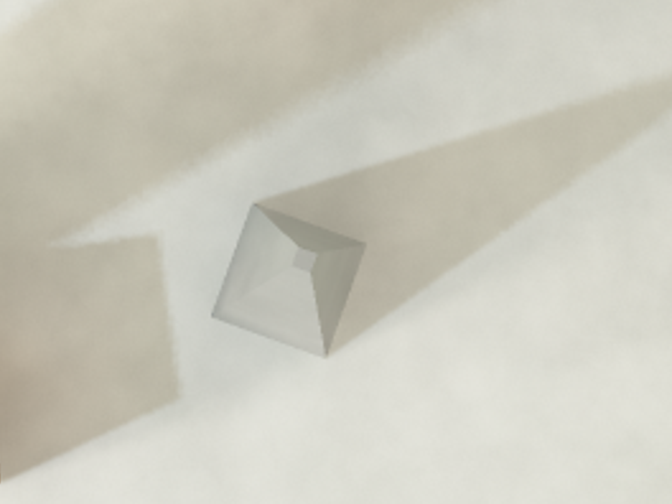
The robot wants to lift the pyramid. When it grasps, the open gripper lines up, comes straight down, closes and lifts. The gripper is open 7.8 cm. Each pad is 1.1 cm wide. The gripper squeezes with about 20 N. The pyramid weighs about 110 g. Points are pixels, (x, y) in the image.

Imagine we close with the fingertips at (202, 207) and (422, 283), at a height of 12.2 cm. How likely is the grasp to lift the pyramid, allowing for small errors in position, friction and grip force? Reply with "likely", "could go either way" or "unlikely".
likely
